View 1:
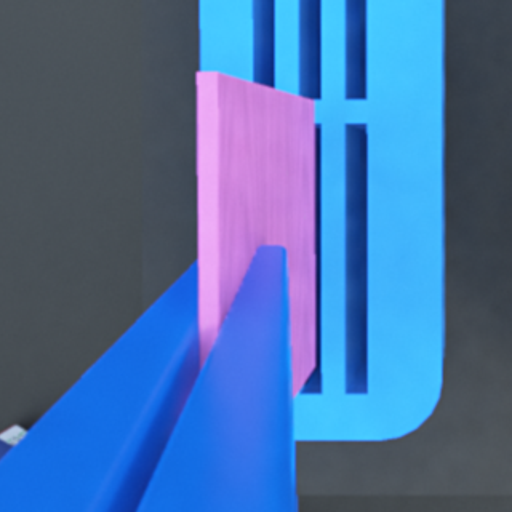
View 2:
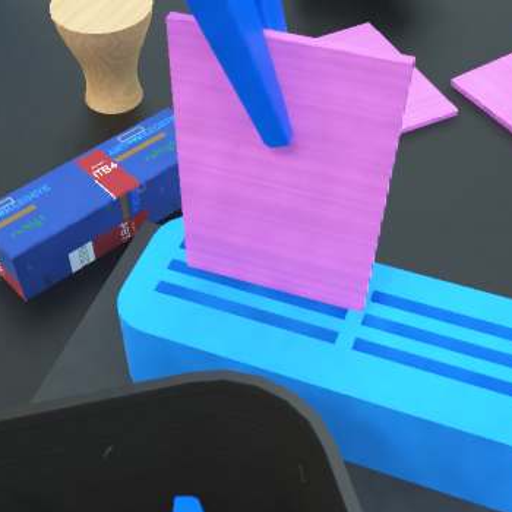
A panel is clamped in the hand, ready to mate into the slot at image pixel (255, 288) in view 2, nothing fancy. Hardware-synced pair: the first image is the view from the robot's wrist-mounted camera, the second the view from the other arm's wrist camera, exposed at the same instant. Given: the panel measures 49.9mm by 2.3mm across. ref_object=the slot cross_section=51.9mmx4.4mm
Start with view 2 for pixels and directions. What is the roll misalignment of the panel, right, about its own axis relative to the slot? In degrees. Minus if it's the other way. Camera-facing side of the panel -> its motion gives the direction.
0
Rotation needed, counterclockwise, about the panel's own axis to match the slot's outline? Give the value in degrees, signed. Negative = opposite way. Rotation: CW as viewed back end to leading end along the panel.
0
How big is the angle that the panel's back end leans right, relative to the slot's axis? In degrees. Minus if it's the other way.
-1
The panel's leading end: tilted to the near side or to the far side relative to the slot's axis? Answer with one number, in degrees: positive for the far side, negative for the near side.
0
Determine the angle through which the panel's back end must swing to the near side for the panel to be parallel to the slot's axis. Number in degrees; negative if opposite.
0
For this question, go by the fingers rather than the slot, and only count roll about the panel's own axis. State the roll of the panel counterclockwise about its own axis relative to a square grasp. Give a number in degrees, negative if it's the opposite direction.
0
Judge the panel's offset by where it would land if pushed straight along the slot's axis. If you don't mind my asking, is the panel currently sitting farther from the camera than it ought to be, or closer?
closer
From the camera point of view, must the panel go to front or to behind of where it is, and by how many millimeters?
To behind, 1.7 mm
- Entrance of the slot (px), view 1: [310, 259]
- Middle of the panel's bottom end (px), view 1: [308, 233]
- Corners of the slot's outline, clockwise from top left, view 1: [298, 123], [321, 123], [322, 394], [299, 394]
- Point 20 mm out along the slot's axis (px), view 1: [291, 271]
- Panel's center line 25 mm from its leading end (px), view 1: [283, 248]
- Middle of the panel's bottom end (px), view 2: [273, 285]
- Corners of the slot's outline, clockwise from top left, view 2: [172, 258], [349, 308], [344, 320], [166, 268]
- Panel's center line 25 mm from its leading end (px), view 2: [277, 214]
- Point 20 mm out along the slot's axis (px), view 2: [258, 233]
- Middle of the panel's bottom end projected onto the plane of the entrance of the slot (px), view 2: [272, 293]
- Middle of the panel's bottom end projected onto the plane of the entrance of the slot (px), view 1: [311, 232]
